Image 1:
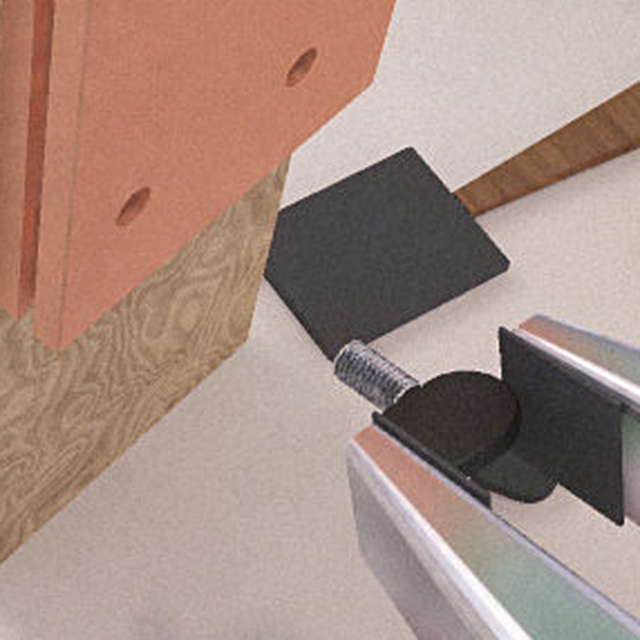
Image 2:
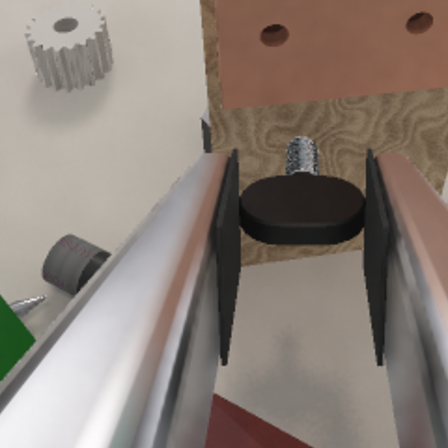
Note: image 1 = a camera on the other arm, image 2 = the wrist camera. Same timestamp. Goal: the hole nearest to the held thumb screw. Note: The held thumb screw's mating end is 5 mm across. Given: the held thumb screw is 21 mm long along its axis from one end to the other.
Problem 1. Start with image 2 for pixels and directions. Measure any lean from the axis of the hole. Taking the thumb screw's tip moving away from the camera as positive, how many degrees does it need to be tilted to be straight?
-24°
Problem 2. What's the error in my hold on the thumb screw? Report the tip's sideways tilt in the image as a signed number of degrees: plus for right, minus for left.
6°
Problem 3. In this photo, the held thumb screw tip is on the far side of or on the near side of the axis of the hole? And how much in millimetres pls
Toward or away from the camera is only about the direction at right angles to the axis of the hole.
Near side, 3.5 mm
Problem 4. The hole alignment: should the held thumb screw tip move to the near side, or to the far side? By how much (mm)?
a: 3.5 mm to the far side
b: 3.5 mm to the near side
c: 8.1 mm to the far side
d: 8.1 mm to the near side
a
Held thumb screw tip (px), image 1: [348, 359]
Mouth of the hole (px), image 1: [133, 207]
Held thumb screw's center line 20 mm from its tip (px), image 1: [474, 449]
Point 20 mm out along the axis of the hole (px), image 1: [261, 310]
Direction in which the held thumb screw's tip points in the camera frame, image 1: [-0.56, -0.46, 0.69]
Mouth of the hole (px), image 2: [274, 35]
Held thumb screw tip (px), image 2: [302, 150]
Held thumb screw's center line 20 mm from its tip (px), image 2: [302, 227]
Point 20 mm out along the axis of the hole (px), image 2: [290, 108]
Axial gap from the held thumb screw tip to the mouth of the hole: 32.2 mm
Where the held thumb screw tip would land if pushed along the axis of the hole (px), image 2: [274, 21]
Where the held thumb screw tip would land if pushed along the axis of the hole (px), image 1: [135, 189]
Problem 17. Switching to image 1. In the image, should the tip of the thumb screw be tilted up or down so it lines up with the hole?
up
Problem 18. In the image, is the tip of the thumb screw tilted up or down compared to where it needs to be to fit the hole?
down
